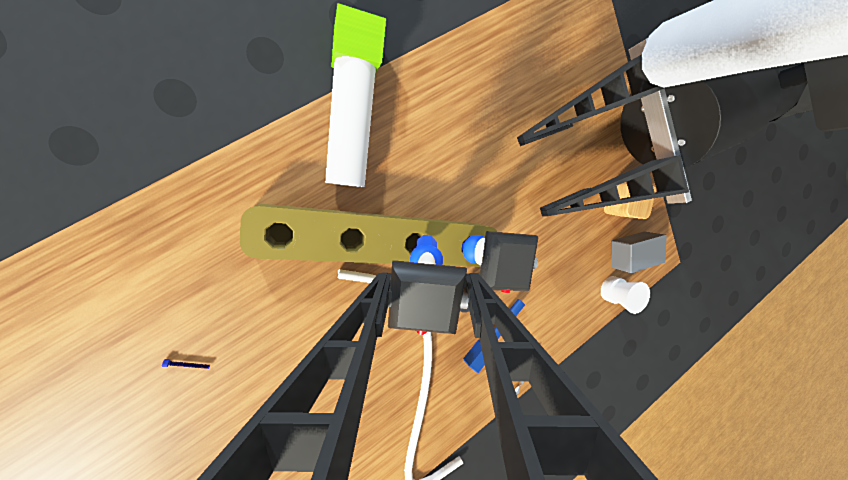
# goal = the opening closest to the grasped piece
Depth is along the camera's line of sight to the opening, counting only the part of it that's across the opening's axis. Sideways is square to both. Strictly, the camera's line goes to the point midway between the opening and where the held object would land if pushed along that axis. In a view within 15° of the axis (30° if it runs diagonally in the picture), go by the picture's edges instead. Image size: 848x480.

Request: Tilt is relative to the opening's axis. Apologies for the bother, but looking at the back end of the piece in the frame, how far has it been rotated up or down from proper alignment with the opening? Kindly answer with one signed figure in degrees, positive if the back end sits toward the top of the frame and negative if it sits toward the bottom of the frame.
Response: -21°
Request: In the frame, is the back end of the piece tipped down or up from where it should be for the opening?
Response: down
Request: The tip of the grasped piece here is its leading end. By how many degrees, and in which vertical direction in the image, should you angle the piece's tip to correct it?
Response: 21° down
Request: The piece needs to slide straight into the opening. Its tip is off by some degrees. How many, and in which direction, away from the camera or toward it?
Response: 11 degrees, away from the camera.
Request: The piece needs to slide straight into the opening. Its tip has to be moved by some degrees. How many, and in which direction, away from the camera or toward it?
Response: 11 degrees, toward the camera.
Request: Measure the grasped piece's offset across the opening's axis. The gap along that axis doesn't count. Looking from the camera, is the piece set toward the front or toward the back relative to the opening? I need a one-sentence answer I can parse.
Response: It is set toward the back.
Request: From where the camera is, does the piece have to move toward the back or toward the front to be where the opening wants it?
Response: front
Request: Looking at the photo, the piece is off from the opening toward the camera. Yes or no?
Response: No
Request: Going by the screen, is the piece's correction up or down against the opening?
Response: The correction is down on the screen.
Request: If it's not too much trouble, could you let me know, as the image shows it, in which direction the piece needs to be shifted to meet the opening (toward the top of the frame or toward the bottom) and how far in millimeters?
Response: Toward the bottom of the frame, 3.5 mm
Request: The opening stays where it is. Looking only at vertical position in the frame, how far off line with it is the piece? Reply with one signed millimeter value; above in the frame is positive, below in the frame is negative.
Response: +3.5 mm
